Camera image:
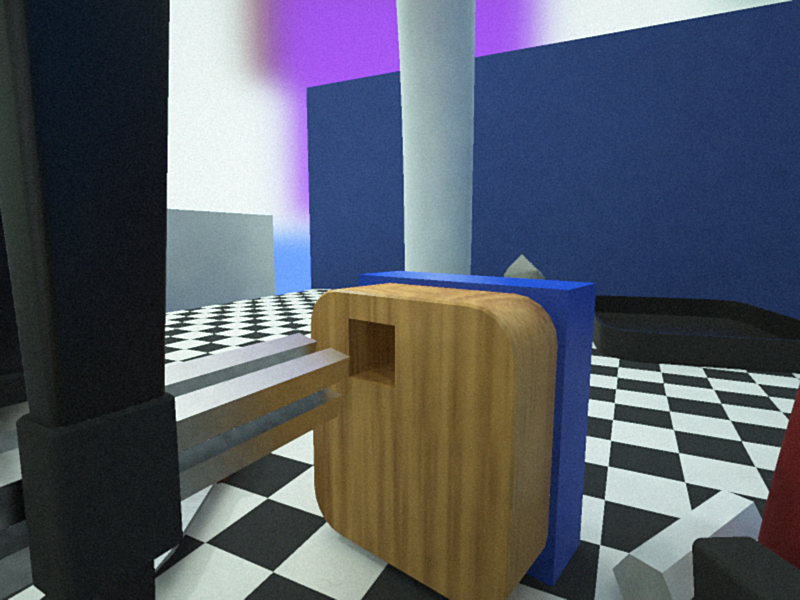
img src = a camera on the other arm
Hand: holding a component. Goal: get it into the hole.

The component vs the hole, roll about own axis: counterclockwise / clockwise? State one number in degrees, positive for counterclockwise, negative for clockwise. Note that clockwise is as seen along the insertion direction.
-15
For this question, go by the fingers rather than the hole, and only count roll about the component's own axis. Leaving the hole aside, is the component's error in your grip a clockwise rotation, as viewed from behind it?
Yes
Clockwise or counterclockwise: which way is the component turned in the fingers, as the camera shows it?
clockwise
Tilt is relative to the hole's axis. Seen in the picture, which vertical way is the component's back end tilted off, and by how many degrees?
Down, 3°
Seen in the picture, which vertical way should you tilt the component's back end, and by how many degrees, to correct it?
Up, 3°
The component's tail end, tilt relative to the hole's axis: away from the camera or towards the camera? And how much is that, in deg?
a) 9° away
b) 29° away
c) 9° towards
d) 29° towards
c
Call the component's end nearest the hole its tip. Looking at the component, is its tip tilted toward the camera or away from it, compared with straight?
away
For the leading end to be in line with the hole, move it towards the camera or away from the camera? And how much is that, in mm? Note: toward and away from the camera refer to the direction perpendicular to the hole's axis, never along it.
5.5 mm towards
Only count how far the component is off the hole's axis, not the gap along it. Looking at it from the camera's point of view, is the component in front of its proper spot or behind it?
behind
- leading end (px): (317, 374)
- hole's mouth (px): (371, 352)
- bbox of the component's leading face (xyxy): [288, 332, 350, 416]
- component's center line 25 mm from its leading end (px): (229, 408)
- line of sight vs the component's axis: 42°
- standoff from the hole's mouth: 13.1 mm
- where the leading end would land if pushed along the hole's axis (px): (357, 362)
